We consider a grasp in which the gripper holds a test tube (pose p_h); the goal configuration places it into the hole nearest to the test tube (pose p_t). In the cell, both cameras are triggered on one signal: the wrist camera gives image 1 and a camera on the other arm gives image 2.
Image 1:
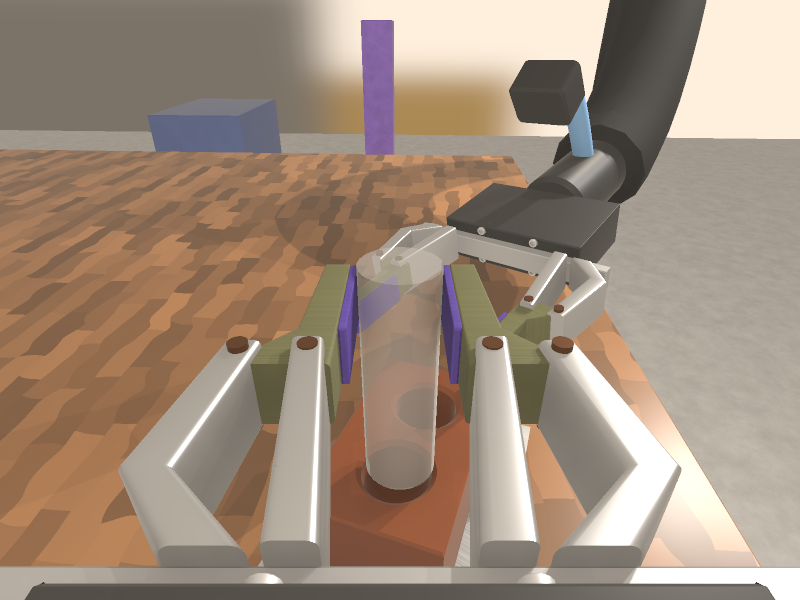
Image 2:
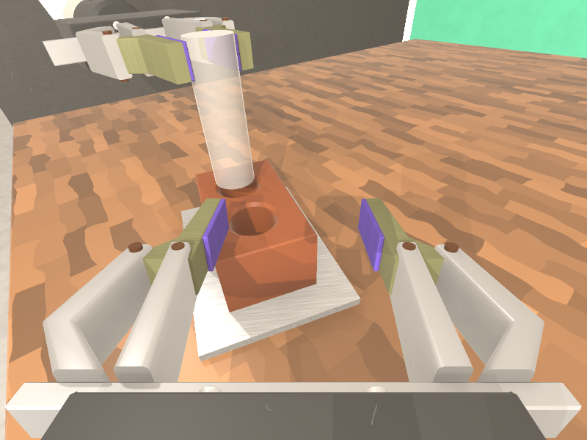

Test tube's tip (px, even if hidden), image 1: (399, 463)
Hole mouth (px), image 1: (396, 469)
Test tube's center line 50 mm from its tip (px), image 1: (399, 356)
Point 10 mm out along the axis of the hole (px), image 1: (396, 450)
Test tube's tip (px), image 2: (235, 179)
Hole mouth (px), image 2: (238, 184)
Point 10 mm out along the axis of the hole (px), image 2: (236, 171)
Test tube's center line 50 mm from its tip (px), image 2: (220, 103)
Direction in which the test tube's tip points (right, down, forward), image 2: [0.04, 0.77, 0.63]
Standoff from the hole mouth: 4.0 mm
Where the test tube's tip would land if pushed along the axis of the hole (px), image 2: (236, 185)
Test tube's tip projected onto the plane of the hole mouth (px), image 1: (399, 470)
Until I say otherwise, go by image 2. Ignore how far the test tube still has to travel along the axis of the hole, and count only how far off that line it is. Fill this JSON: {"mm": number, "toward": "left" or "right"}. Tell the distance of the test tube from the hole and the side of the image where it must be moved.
{"mm": 1.5, "toward": "right"}
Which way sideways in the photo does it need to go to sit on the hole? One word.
right
